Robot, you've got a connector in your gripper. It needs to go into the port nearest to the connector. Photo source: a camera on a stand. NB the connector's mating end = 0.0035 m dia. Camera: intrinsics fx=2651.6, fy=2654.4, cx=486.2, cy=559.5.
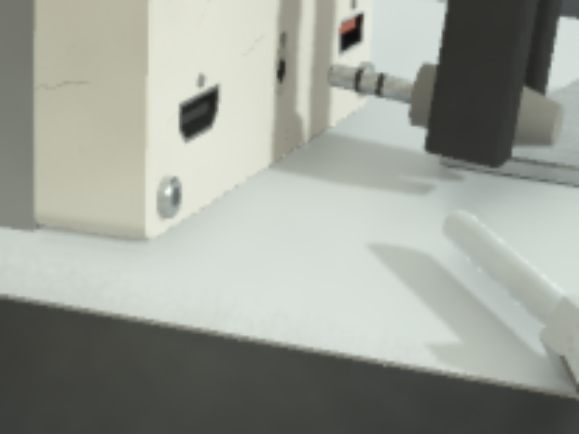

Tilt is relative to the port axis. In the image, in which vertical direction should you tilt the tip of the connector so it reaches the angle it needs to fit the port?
Down
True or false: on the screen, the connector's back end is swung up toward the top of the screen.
False
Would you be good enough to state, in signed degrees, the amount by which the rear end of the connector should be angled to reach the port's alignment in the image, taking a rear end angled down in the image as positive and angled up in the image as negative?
-5.7°
